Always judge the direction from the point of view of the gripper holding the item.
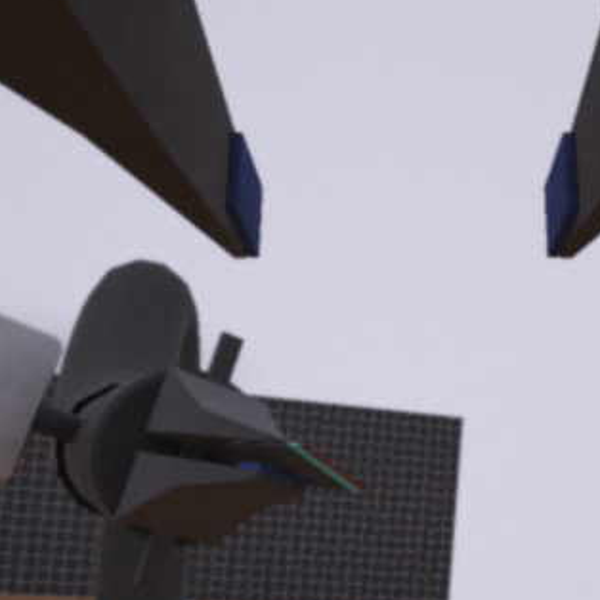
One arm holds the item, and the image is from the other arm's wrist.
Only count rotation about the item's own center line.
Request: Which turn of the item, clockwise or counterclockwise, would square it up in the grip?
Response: clockwise
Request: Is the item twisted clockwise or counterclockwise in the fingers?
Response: counterclockwise
